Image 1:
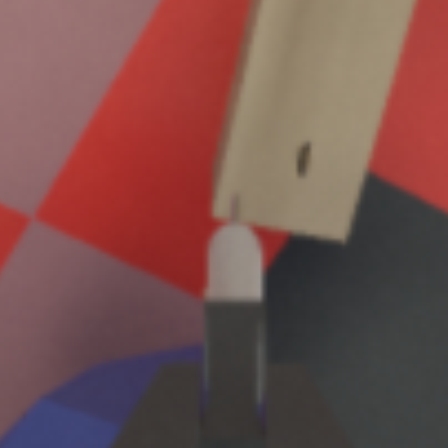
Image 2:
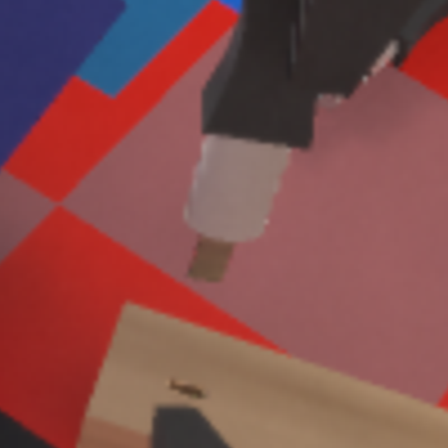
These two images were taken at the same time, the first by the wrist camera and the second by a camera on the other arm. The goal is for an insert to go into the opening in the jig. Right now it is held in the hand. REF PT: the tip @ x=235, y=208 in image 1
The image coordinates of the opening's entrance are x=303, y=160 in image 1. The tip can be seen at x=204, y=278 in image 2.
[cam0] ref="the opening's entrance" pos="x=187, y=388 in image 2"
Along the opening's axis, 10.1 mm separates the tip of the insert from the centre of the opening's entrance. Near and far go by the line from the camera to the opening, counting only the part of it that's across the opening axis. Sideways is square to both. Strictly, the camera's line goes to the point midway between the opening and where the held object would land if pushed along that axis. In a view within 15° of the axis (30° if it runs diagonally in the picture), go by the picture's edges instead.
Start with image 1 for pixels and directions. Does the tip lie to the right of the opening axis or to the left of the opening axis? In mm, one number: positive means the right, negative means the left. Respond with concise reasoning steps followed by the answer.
Tip at x=235, y=208, opening at x=303, y=160
Gap along the axis ≈ 10.1 mm
Pushed straight in, it lands at x=235, y=163
Its miss has a component of 67.3 px to the left
Scale that way ≈ 8.67 px/mm
Offset = 67.3 / 8.67 = 7.8 mm
Final answer: -7.8
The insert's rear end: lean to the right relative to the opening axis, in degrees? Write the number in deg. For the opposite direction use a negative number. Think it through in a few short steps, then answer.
Tip at x=235, y=208
30 mm back along its center line: x=233, y=370
If it were straight, that would be at x=233, y=370
The difference has a component of 0.0 px to the right
At about 10.4 px/mm, that's 0.0 / 10.4 = 0.0 mm
Its rear end leans asin(0.0 / 30) = 0° that way
Final answer: 0
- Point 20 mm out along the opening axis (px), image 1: x=308, y=253
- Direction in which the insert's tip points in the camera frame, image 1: [0.01, -0.61, 0.79]
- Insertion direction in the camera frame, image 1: [0.01, -0.61, 0.79]
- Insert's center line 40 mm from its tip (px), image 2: x=290, y=14
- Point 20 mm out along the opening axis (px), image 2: x=225, y=281
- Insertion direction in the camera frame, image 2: [-0.03, 0.52, 0.85]
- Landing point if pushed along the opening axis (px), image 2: x=186, y=331
